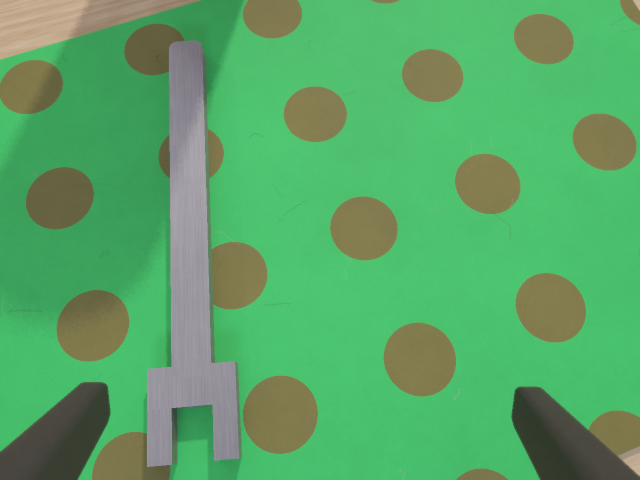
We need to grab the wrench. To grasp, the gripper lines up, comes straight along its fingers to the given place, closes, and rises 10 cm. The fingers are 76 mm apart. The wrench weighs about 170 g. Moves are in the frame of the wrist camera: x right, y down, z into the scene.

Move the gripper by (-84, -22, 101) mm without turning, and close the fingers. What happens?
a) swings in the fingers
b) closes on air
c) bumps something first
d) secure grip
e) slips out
c

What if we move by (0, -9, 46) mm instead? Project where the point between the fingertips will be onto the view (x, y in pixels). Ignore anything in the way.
(314, 321)

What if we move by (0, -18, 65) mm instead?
(314, 279)

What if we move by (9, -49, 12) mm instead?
(354, 152)
